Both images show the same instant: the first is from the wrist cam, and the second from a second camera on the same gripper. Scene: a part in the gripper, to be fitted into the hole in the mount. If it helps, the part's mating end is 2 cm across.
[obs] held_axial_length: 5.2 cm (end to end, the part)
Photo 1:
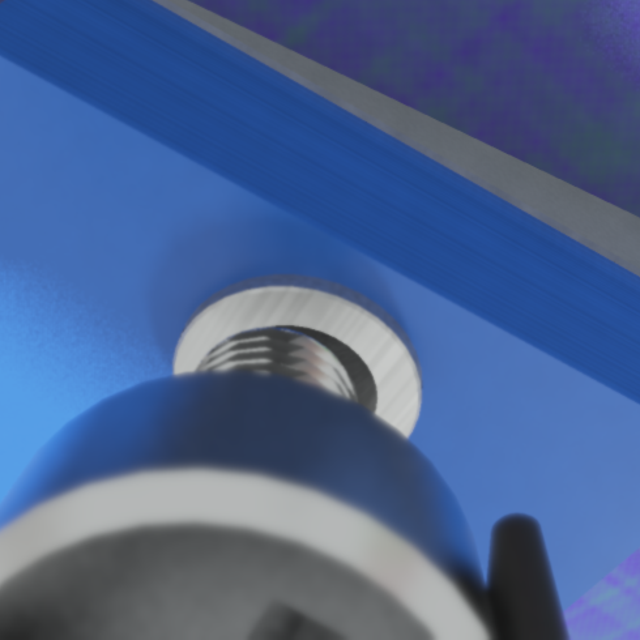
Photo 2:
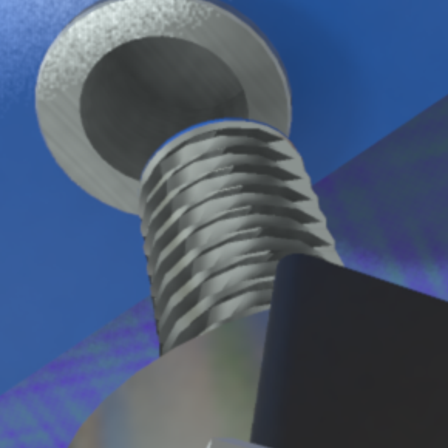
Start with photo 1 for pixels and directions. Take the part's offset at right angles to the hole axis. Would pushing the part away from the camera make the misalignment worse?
No
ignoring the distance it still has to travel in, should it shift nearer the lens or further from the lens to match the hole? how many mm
further from the lens, 8.6 mm
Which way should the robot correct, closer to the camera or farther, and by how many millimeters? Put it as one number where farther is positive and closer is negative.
+8.6 mm
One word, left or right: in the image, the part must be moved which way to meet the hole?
right
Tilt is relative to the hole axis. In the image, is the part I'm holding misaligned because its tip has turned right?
No
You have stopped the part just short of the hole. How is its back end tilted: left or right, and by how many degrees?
Right, 1.7°
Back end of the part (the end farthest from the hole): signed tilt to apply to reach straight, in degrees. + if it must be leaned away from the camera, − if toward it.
19.0°
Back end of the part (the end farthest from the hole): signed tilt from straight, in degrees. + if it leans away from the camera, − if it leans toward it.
-19.0°
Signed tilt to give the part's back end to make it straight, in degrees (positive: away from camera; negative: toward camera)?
+19.0°
